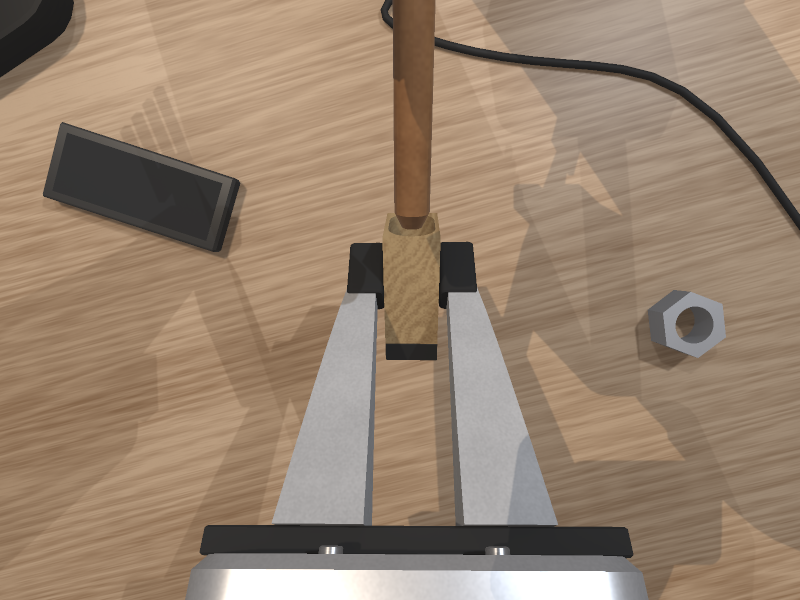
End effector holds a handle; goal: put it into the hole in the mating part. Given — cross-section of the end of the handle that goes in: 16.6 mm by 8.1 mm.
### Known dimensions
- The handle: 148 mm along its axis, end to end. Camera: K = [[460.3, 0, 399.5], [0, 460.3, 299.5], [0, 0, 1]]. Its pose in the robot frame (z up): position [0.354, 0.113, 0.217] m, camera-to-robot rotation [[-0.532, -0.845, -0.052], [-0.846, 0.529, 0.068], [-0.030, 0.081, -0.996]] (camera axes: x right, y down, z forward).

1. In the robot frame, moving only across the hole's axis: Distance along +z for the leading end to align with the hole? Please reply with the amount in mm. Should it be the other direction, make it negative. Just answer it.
-29.2

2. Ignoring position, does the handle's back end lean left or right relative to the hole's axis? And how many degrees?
0.4° right

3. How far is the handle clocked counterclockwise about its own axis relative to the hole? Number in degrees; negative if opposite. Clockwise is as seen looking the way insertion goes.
0.0

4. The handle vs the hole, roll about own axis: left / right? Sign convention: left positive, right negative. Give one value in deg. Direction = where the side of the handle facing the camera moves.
0.0

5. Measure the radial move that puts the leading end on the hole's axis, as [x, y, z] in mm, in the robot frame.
[10.2, -6.2, -29.2]

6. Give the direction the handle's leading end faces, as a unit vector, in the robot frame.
[-0.78, 0.50, -0.38]

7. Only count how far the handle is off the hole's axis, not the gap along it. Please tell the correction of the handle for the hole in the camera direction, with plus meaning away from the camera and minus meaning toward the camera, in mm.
+31.6 mm

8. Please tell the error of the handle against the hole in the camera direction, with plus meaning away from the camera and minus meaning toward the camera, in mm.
-31.6 mm

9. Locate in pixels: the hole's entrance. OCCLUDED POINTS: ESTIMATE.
[411, 224]

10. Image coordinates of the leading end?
[412, 223]

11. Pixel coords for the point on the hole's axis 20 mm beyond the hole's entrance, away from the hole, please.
[412, 158]

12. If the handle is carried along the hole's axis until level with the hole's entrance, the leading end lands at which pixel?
[411, 262]
